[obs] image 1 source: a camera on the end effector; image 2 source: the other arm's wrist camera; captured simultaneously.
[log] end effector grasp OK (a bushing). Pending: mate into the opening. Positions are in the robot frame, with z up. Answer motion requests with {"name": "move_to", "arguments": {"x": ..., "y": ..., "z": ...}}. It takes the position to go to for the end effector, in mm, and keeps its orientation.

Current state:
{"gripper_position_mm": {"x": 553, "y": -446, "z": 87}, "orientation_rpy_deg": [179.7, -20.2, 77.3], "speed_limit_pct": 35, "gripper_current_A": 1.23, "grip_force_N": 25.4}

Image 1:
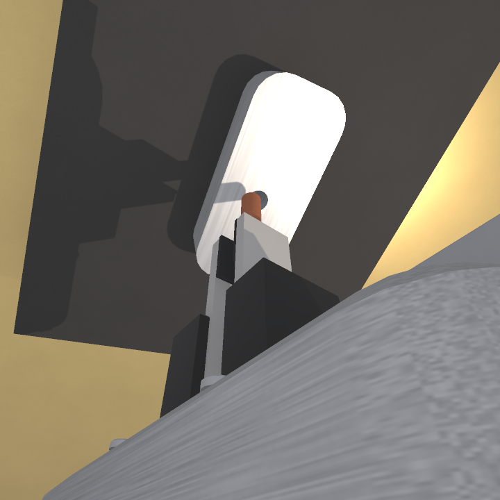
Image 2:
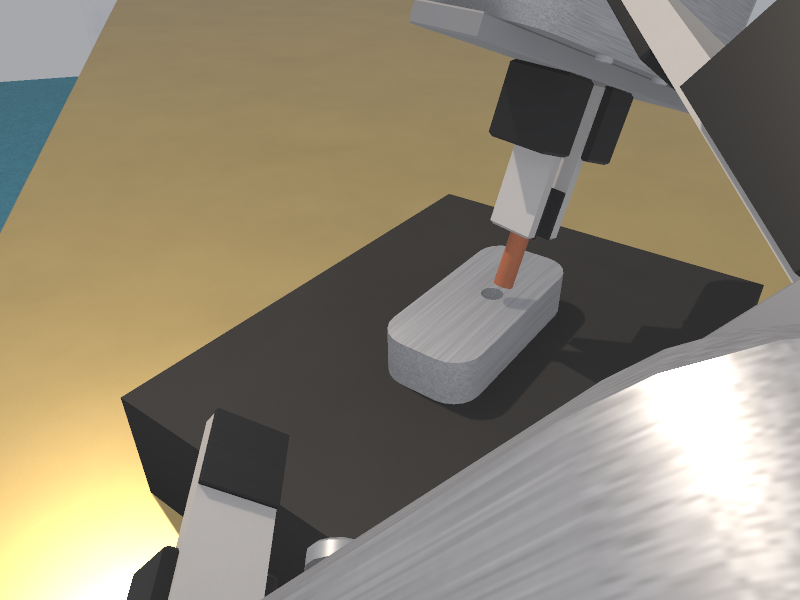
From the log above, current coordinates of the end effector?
{"x": 553, "y": -446, "z": 87}

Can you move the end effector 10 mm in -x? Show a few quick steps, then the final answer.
Now at {"x": 553, "y": -446, "z": 87}
Move by {"x": -10, "y": 0, "z": 0}
x: 553 - 10 = 543
y: -446 + 0 = -446
z: 87 + 0 = 87
Answer: {"name": "move_to", "arguments": {"x": 543, "y": -446, "z": 87}}
